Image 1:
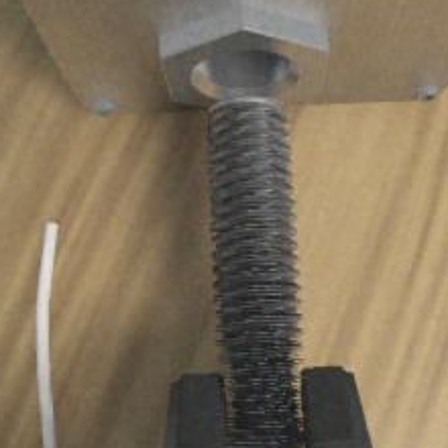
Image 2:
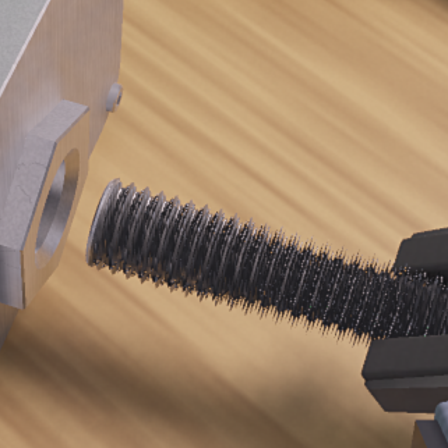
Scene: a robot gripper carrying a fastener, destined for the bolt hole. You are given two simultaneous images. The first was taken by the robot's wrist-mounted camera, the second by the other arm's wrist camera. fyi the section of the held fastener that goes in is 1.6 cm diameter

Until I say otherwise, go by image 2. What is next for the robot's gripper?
It's lined up and straight, so push it straight in.
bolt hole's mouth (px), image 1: (245, 77)
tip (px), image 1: (247, 112)
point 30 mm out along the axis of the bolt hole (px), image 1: (252, 227)
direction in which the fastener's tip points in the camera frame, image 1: [-0.07, -0.94, 0.34]
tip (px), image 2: (100, 221)
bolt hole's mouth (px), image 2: (57, 209)
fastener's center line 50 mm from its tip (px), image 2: (394, 310)
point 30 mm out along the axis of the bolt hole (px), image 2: (228, 261)
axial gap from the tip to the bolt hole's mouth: 8 mm
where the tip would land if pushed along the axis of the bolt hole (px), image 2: (57, 208)
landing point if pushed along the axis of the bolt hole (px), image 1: (245, 77)
